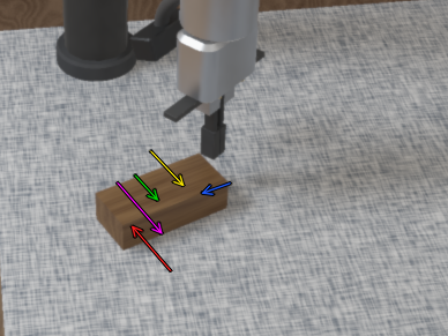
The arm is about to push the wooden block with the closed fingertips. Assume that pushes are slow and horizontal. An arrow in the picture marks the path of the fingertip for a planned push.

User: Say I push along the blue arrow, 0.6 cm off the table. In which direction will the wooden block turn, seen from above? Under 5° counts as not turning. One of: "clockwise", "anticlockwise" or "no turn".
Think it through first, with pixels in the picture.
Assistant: The push goes from (230, 183) to (202, 193).
In the picture, it goes mostly left.
The center of mass is at (162, 200). Projected to the push's height, it's at (162, 208).
The push's line passes through the center of mass.
Pushing left, through the center of mass, slides it with almost no turn.
Answer: no turn
